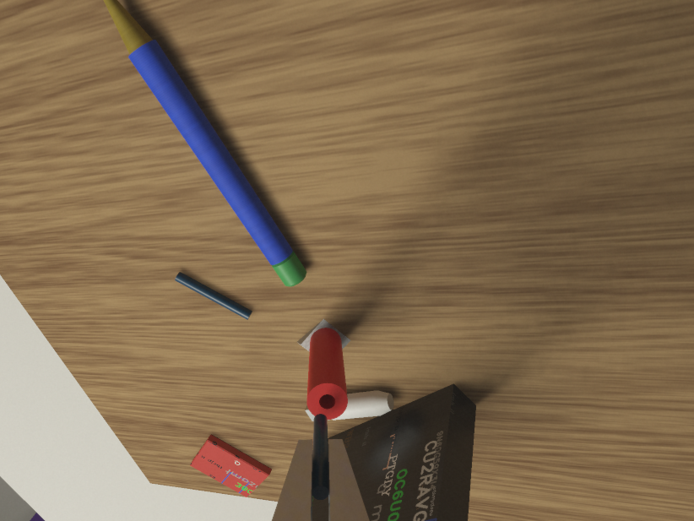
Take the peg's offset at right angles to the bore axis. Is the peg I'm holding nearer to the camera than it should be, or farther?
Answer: It's farther than it should be.

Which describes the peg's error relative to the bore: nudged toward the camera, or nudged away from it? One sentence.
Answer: It's nudged away from the camera.

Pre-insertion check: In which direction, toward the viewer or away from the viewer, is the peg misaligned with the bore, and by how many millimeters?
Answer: Away from the viewer, 5 mm

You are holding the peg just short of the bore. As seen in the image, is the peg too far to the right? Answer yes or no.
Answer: No

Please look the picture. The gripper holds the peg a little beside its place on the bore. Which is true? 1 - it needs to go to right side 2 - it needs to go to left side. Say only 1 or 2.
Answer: 1
